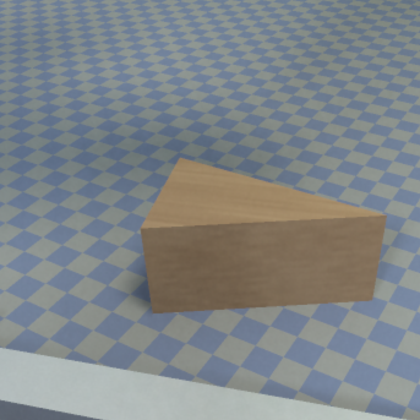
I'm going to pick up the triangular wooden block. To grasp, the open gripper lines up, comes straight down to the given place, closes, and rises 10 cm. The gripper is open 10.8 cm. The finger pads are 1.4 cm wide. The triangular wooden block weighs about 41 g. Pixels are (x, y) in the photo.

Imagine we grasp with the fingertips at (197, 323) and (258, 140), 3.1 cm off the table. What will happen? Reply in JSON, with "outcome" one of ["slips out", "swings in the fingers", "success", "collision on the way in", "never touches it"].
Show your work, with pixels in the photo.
Way in: clear.
The fingers overlap it by 0.8 cm from their tips.
Width at the pads: 3.4 cm
Once gripped, the pads press on it about 15° from head-on.
Weight: about 41 g
Center of mass: (234, 242), 0.1 cm horizontally from the middle of where it's gripped
The pads can hold that.
Answer: {"outcome": "success"}
